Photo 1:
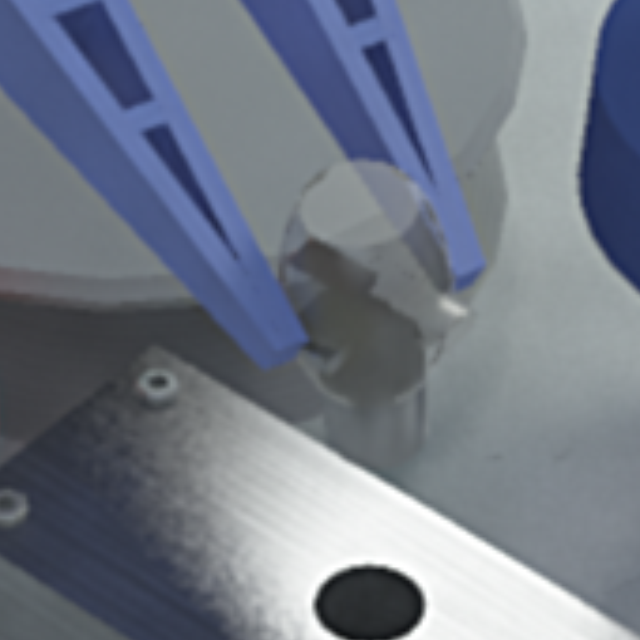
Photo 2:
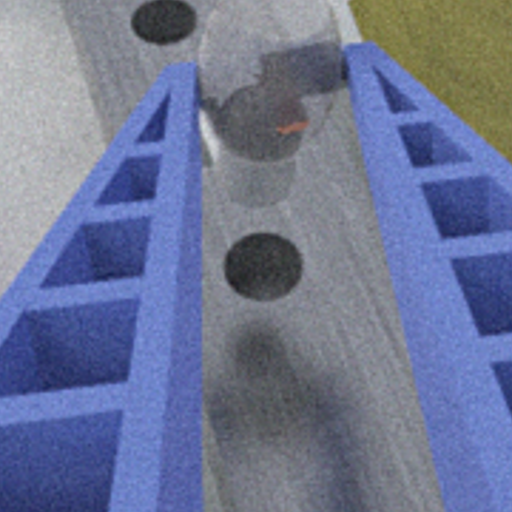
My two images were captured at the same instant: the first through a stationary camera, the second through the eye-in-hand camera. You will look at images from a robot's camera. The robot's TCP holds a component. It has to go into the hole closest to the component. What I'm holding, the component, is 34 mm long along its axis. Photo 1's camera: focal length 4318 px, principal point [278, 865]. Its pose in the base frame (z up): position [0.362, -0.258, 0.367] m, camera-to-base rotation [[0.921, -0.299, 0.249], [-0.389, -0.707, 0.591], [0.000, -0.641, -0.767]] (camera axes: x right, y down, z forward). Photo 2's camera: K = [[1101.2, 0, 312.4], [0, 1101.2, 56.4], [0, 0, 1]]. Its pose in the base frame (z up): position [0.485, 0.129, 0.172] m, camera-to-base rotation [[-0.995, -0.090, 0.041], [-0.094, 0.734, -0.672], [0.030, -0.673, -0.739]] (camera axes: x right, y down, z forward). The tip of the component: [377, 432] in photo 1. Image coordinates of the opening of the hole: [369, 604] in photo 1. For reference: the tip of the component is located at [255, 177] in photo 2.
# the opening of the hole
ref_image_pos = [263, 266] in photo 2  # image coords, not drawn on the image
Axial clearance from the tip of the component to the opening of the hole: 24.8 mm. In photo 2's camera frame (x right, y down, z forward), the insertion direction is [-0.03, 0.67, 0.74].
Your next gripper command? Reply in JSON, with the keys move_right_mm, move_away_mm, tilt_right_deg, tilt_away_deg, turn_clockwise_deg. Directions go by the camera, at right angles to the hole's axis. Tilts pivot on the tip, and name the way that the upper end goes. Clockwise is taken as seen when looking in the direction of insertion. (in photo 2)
{"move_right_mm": 1.1, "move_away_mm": 1.0, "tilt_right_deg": -5, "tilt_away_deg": -1, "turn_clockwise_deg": 0}
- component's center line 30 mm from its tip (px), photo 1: [361, 229]
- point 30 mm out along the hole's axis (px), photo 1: [374, 406]
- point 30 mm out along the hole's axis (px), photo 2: [262, 148]
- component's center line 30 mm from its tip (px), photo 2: [275, 26]
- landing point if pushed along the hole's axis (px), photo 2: [256, 271]
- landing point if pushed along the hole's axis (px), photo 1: [373, 595]

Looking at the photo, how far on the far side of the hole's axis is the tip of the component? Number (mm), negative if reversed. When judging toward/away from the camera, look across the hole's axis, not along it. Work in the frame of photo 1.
1.5

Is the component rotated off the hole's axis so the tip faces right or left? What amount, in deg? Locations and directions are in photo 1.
right, 4 deg

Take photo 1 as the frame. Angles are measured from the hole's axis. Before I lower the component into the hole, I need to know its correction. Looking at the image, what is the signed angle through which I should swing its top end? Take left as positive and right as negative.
-4°
